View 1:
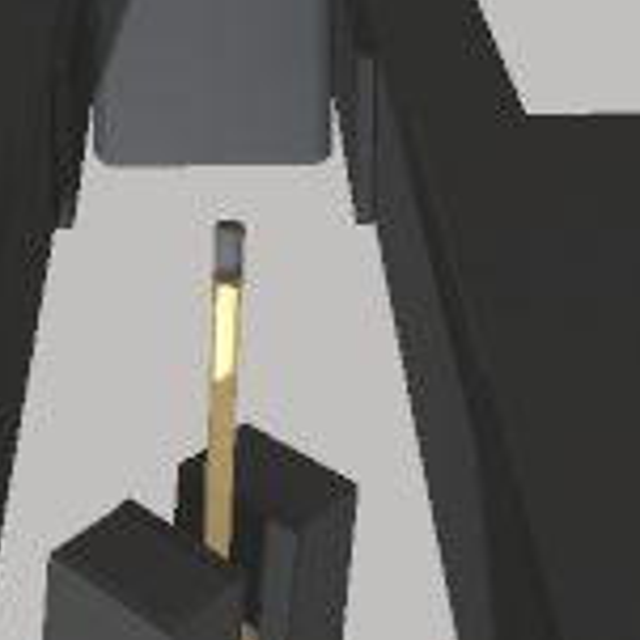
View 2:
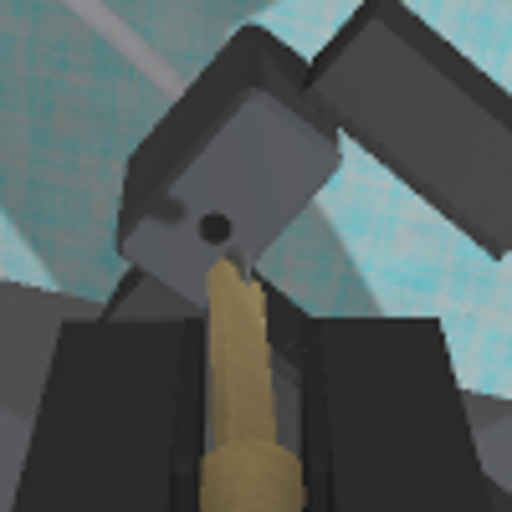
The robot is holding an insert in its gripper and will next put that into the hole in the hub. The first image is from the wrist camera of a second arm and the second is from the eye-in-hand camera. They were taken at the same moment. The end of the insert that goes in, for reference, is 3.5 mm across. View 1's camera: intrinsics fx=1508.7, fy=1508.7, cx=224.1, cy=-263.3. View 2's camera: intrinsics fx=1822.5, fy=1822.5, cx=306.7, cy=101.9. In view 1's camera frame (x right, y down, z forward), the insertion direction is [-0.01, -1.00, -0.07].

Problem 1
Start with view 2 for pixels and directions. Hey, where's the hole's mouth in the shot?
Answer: (214, 228)
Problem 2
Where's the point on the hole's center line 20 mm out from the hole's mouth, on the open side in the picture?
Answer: (211, 308)
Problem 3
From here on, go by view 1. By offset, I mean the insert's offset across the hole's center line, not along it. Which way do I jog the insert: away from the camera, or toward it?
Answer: away
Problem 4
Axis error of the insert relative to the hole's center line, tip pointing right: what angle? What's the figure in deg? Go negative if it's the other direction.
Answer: 3
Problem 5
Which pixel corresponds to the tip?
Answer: (230, 225)
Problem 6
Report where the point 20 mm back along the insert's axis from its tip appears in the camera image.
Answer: (222, 391)
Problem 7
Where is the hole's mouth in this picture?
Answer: (242, 147)
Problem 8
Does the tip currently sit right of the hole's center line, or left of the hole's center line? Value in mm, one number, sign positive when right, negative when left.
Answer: -2
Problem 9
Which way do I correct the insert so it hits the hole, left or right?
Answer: right
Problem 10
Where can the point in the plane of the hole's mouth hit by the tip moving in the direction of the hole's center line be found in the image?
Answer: (229, 153)
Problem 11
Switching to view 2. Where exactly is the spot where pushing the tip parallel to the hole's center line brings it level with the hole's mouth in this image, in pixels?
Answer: (233, 227)
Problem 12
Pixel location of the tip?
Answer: (233, 259)
